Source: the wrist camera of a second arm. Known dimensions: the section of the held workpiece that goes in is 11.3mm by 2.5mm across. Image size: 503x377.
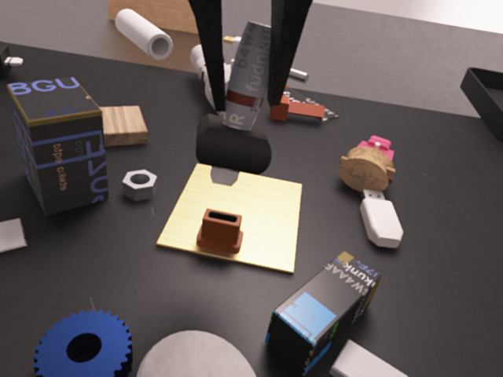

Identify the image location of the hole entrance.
[222, 216]

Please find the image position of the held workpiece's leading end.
[221, 184]

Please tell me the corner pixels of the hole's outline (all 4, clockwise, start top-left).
[210, 211], [237, 216], [235, 222], [208, 216]

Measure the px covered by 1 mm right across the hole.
2.2

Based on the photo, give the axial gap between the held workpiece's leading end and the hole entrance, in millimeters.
27 mm

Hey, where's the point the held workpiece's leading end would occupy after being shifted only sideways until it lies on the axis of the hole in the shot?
[228, 167]

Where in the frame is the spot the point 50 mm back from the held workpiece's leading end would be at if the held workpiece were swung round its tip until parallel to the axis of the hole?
[235, 63]

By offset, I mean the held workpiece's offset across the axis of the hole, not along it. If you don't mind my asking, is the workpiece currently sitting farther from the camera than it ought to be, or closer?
closer

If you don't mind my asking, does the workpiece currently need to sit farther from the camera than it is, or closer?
farther

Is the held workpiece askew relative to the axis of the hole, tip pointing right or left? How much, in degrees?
Left, 7°

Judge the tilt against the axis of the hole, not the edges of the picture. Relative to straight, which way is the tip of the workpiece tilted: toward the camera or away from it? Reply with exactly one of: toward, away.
toward

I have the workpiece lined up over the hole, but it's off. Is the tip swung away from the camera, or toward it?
Toward the camera.

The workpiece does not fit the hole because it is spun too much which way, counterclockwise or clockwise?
counterclockwise

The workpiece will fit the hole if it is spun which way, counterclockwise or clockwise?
clockwise
